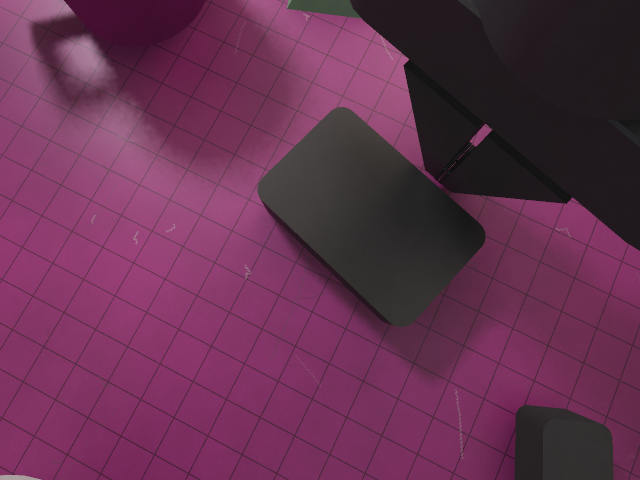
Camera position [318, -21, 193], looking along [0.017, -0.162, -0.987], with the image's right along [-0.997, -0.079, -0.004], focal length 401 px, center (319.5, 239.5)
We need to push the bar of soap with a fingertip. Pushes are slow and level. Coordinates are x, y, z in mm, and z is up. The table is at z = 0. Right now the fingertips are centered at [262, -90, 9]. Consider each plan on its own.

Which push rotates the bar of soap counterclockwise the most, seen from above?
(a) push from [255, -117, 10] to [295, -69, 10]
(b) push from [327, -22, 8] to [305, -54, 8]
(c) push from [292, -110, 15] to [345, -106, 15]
(c)
